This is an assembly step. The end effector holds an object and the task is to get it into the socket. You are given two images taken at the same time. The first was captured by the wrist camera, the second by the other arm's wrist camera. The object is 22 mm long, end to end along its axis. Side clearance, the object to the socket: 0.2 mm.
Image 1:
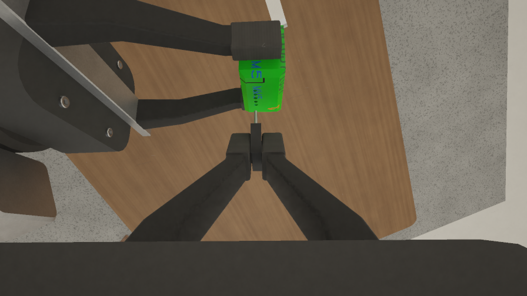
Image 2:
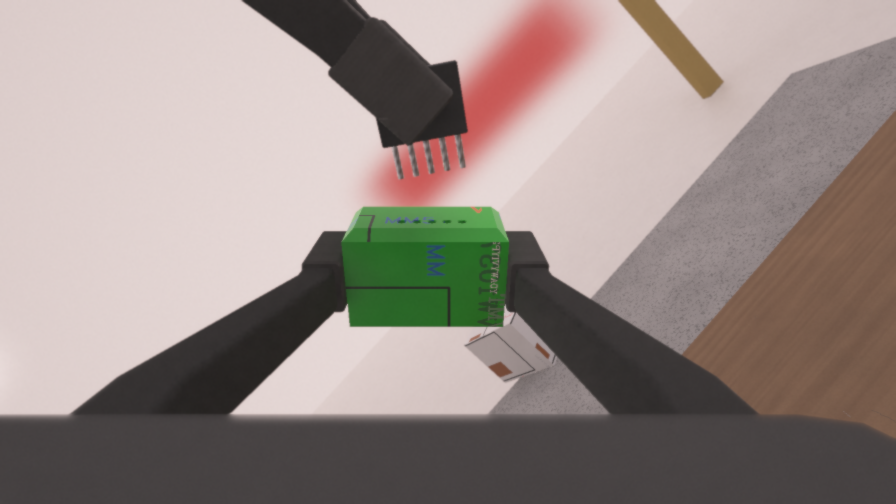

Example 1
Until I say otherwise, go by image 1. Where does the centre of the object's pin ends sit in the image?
(256, 120)
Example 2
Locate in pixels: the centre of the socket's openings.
(255, 98)
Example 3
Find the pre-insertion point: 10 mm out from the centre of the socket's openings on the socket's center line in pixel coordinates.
(255, 117)
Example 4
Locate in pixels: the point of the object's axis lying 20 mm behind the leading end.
(256, 158)
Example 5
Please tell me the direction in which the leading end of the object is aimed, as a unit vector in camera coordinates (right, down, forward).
[-0.02, -0.88, 0.48]
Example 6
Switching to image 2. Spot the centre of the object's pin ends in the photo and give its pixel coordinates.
(432, 173)
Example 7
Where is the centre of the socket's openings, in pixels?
(432, 221)
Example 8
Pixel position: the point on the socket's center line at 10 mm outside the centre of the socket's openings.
(431, 179)
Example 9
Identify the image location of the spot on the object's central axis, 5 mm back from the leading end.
(427, 150)
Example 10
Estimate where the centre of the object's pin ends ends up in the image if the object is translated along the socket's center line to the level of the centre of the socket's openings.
(432, 221)
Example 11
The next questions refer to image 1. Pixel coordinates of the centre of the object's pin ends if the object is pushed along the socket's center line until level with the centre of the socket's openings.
(256, 98)
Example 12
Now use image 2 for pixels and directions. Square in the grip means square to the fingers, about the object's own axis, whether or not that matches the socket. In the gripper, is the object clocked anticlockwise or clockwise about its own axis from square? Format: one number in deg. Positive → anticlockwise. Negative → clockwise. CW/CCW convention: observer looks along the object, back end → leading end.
+0.1
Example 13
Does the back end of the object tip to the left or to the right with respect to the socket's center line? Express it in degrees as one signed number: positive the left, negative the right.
+10.4
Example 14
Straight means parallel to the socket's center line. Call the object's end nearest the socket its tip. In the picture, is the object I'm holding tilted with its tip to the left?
No
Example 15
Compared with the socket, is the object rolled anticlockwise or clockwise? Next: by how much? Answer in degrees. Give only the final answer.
0.0°
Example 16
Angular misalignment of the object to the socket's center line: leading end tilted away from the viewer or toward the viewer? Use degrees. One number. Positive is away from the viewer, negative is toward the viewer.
-1.3
